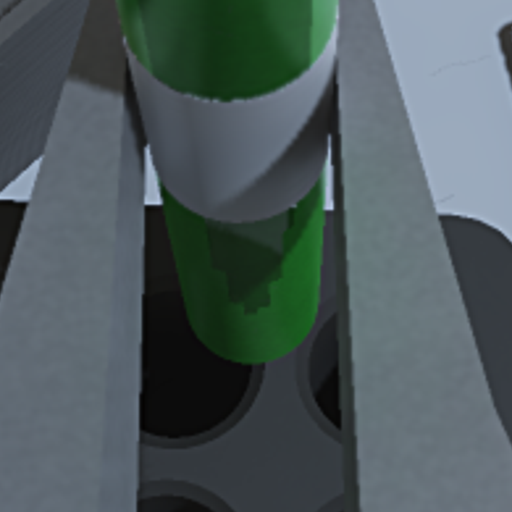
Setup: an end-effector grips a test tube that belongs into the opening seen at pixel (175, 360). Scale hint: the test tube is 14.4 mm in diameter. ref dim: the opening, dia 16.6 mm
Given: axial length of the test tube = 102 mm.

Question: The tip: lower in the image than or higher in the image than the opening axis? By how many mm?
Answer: 6.0 mm higher
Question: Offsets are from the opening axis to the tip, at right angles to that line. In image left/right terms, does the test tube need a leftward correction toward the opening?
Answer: Yes
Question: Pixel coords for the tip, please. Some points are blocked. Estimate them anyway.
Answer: x=252, y=300
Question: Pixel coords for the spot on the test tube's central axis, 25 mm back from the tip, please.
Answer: x=246, y=232
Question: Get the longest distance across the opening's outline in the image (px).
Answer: 153
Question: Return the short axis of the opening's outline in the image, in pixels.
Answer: 147
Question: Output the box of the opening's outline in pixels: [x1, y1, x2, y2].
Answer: [99, 286, 251, 435]
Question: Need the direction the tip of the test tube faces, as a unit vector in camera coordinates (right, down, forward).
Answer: [-0.03, 0.32, 0.95]
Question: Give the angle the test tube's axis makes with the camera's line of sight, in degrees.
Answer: 15
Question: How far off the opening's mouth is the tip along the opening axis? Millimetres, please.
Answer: Unclear from nearly end-on: probably 0 to 6 mm. A side view would help.
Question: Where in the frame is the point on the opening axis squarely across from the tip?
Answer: x=174, y=354
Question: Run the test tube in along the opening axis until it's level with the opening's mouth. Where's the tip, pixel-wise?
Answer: x=252, y=307
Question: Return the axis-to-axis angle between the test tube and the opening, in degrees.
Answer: 0
